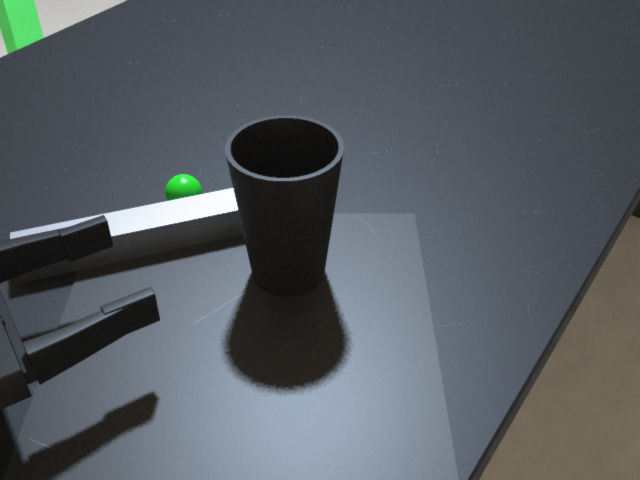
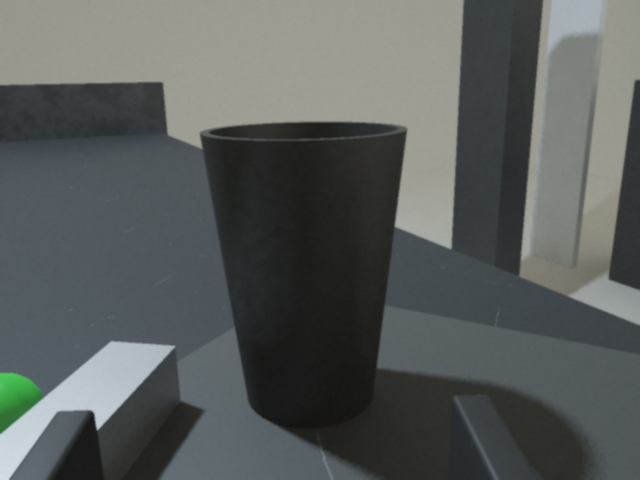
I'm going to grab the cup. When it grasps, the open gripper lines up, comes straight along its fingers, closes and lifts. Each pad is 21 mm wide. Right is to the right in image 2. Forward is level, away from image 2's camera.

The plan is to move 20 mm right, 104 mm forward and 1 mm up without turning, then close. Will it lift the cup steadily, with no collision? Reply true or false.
false

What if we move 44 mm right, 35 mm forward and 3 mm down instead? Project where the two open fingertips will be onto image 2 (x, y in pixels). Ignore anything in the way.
[309, 383] and [578, 373]

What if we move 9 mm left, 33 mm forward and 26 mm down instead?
[125, 461] and [389, 450]

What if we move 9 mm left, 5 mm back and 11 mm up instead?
[40, 426] and [410, 411]
